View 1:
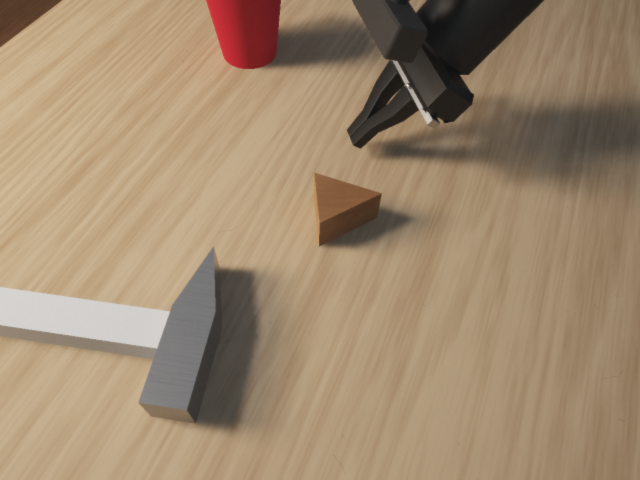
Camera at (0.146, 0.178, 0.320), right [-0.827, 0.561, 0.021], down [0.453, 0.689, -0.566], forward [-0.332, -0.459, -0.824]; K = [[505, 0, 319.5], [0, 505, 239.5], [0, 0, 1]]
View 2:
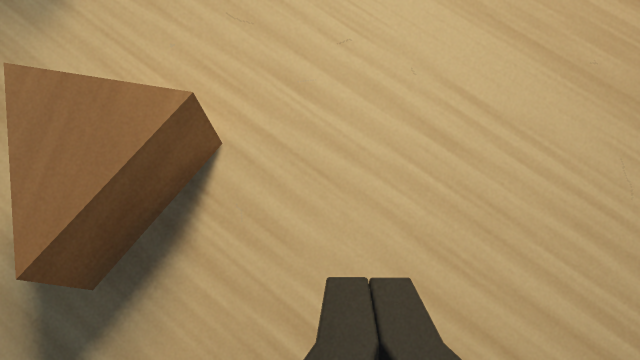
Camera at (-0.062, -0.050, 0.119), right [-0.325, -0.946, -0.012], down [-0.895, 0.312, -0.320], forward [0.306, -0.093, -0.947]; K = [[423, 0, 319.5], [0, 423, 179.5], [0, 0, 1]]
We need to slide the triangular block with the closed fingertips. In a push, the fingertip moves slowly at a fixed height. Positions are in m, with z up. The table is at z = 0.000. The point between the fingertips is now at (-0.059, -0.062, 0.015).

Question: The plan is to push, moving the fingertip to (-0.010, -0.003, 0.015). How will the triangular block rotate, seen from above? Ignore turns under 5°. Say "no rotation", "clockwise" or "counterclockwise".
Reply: clockwise
